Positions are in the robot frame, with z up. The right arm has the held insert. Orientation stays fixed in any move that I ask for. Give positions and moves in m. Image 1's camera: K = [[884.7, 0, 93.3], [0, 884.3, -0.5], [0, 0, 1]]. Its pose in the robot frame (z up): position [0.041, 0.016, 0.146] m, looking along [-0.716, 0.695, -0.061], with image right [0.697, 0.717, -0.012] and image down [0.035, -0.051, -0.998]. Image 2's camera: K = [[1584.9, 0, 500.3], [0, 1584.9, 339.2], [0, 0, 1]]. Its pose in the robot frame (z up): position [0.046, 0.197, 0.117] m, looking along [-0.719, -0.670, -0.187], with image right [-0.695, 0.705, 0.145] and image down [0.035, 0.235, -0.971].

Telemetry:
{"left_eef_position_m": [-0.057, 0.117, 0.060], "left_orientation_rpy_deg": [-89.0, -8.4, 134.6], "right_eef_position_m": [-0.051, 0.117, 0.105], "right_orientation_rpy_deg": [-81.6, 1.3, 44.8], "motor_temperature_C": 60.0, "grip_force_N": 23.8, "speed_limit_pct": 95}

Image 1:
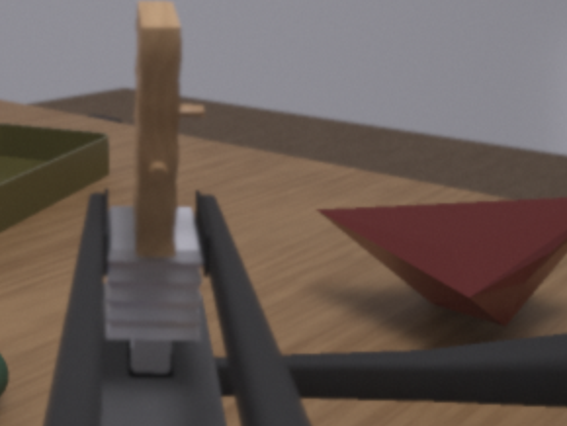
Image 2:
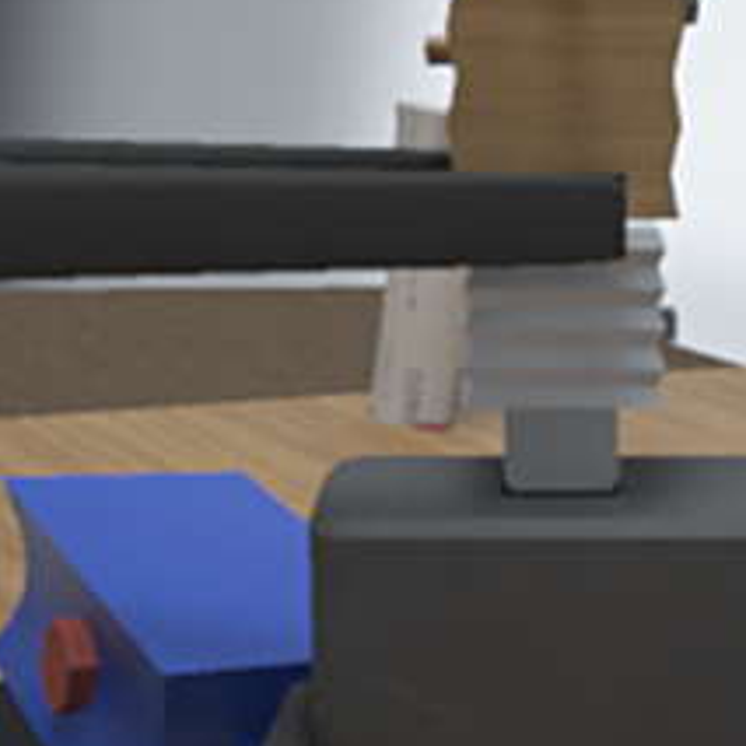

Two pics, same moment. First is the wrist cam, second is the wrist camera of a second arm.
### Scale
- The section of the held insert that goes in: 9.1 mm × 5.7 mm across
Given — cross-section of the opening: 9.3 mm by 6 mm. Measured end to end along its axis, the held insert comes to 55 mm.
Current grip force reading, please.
23.8 N

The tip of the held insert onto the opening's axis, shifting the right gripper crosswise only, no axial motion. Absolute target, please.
[-0.051, 0.117, 0.105]
